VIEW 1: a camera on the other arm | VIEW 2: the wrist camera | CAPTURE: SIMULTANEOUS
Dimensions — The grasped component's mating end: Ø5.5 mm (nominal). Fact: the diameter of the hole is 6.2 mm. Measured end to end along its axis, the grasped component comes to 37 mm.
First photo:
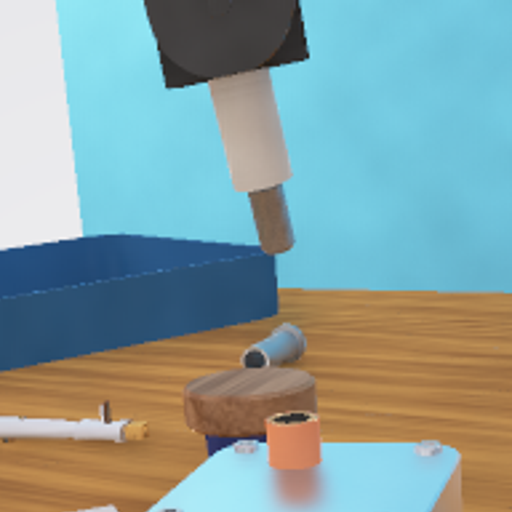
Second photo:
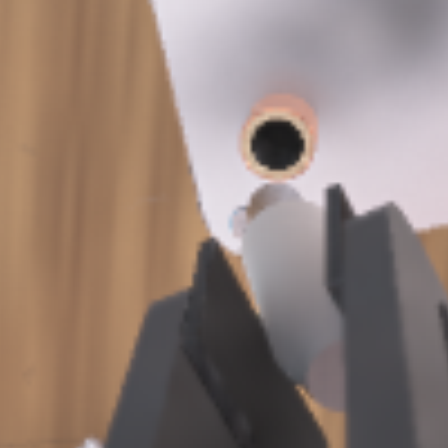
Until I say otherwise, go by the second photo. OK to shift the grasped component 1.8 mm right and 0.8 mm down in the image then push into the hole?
No. That move goes the wrong way. Swing the grasped component's tail end 12.7° left and 3.2° up in the image, pivoting on its tip. Shift the grasped component 1.8 mm left and 0.8 mm down in the image. Then slide it straight in.
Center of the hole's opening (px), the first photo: (292, 418)
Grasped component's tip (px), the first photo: (279, 250)
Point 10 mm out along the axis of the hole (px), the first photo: (288, 358)
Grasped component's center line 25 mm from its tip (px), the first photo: (241, 89)
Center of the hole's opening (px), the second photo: (277, 144)
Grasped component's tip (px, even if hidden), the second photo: (274, 206)
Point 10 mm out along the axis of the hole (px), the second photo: (270, 167)
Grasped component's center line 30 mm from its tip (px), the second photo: (331, 337)
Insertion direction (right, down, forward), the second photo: [0.08, -0.05, 1.00]
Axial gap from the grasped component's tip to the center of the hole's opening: 27.7 mm
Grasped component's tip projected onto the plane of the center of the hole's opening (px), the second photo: (292, 137)
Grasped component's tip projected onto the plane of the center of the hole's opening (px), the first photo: (291, 421)
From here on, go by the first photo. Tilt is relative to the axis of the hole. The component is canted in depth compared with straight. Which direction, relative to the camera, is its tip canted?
Away from the camera
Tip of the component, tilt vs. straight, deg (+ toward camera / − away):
-9.5°
